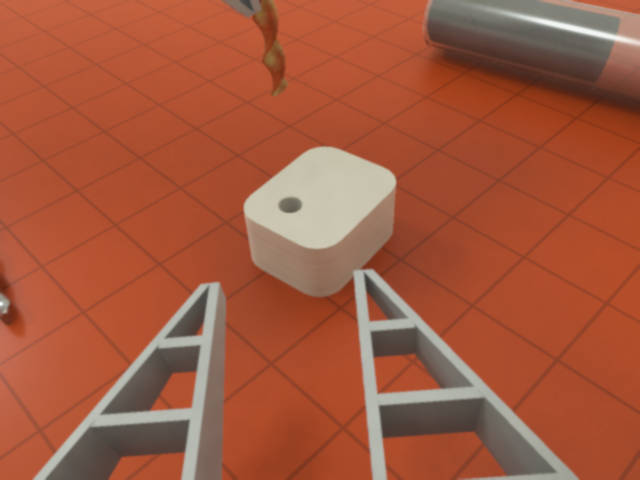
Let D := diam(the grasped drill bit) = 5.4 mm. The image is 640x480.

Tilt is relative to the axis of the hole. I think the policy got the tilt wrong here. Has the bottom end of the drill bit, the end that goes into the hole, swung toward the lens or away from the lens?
away
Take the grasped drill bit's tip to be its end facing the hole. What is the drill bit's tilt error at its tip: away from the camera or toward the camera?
The tip is off by 23° away from the camera.
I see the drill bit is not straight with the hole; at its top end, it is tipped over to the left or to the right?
It is tipped to the left.
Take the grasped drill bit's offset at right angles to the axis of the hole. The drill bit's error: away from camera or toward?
Away from the camera.
